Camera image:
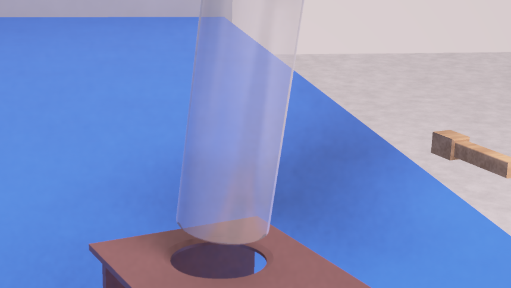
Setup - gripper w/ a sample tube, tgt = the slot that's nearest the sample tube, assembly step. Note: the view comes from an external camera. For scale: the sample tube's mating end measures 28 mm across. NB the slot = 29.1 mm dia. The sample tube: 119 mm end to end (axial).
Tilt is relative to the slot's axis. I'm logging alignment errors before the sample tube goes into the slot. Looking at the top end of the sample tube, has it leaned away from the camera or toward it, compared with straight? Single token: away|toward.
toward
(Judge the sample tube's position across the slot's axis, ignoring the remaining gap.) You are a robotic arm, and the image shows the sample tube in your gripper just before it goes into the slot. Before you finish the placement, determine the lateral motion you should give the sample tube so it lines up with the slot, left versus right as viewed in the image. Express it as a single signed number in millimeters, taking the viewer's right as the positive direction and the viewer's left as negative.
-1.0 mm
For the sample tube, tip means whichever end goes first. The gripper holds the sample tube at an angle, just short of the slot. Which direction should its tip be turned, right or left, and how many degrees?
Right, 6 degrees
